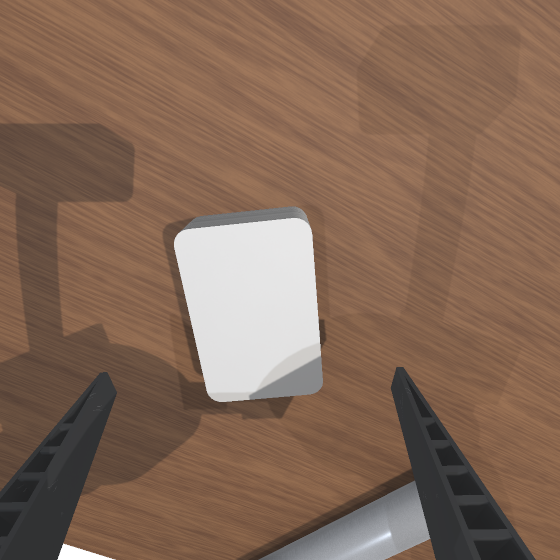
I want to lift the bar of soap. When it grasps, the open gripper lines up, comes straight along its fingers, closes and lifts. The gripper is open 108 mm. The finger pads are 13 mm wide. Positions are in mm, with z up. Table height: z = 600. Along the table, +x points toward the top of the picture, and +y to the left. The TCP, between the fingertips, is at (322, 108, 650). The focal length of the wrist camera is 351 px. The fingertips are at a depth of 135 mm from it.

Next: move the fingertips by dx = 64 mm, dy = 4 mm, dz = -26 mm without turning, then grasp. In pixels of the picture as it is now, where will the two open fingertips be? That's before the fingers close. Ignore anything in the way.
(100, 202) and (381, 197)

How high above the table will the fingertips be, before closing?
24 mm

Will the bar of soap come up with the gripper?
No.
